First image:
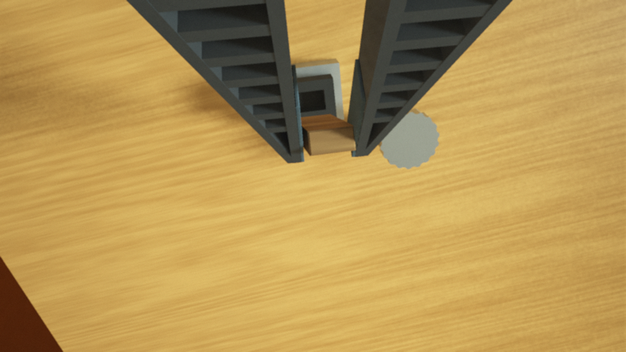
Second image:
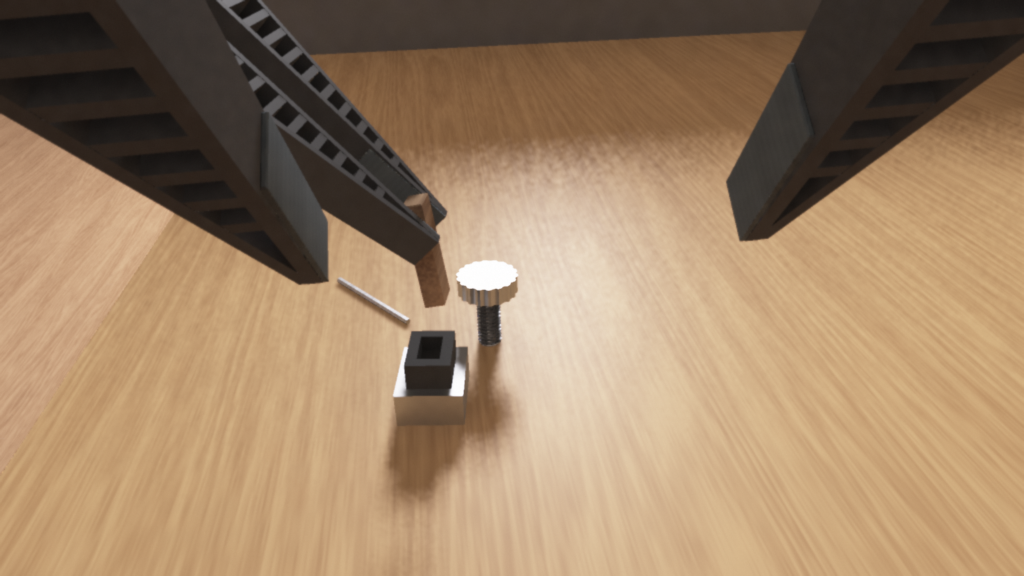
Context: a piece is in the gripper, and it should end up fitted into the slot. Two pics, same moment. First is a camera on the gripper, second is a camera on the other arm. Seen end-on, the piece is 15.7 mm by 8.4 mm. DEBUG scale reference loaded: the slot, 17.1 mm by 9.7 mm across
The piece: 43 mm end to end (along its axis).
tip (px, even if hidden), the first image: (313, 125)
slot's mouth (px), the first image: (307, 101)
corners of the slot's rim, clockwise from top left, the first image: (288, 94), (324, 89), (326, 109), (290, 114)
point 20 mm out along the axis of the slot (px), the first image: (309, 112)
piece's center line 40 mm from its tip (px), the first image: (330, 139)
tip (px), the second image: (438, 299)
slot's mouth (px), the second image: (430, 347)
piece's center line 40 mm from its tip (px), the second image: (416, 207)
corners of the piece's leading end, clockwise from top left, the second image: (431, 293), (449, 290), (444, 305), (426, 308)
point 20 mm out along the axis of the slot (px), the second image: (426, 307)
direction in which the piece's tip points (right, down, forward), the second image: [0.18, 0.91, 0.39]
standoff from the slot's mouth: 23.3 mm
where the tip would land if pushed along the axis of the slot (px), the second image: (441, 346)
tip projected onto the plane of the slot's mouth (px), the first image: (310, 111)
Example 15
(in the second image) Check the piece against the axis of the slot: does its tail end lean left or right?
left
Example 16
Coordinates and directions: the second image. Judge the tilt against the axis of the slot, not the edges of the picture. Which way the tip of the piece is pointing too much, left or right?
It points too much to the right.
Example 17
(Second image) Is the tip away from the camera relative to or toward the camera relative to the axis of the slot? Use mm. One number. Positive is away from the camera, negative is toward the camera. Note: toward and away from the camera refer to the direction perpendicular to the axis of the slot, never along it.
0.1
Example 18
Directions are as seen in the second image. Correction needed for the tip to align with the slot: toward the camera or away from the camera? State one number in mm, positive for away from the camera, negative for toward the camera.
-0.1
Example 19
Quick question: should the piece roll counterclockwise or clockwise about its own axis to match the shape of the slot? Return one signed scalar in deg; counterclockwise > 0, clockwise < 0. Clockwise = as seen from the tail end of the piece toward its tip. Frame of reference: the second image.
2
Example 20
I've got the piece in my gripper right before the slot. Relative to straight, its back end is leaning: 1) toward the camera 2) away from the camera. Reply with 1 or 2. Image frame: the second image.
2
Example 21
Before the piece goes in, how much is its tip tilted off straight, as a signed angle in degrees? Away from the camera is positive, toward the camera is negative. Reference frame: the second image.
-8°
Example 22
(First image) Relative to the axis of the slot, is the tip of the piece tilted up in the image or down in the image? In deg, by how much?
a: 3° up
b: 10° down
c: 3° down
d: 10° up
b
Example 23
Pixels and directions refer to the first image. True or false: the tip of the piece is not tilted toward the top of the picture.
True
